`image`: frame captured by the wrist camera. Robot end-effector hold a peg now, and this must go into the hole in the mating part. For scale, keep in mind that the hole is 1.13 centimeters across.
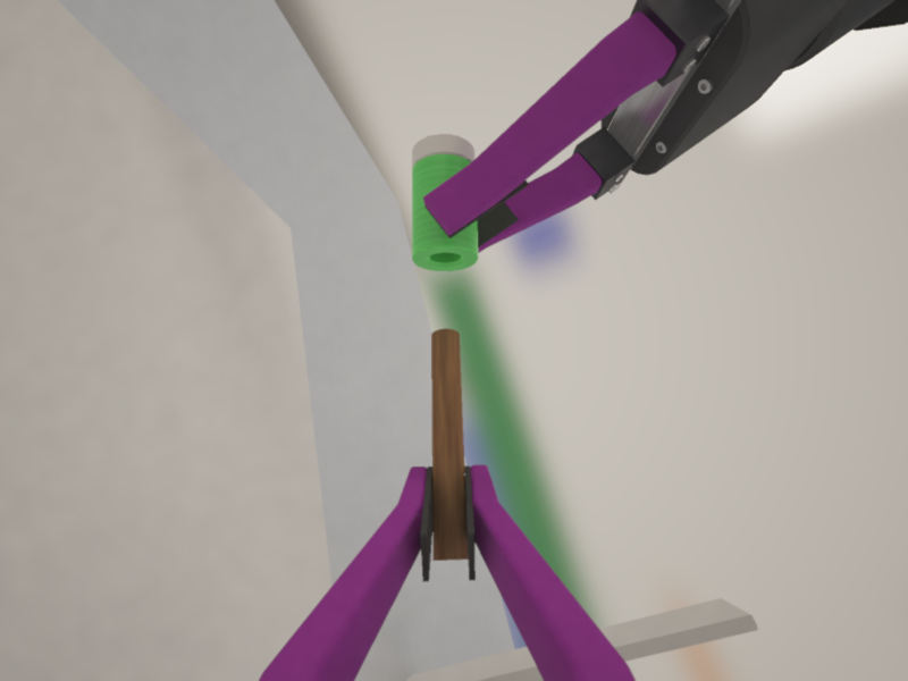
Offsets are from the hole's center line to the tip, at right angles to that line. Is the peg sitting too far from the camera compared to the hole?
Yes
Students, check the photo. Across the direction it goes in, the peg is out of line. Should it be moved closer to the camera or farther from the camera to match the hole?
Closer
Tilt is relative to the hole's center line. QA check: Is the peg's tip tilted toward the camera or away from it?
The tip is tilted 15° away from the camera.
